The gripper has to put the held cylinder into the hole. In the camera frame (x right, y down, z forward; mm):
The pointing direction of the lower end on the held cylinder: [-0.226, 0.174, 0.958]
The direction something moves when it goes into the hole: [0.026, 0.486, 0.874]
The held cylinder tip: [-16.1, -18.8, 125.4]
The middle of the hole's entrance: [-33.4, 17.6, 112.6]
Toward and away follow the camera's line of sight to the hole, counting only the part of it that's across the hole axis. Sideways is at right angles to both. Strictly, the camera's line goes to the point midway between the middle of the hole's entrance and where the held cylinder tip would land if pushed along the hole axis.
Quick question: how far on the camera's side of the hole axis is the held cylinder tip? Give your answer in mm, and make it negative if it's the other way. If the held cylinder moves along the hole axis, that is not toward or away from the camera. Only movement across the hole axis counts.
-27
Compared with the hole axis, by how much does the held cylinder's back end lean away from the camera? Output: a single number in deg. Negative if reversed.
-23.1
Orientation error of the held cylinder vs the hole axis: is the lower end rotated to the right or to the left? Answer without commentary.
left
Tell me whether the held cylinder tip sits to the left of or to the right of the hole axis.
right
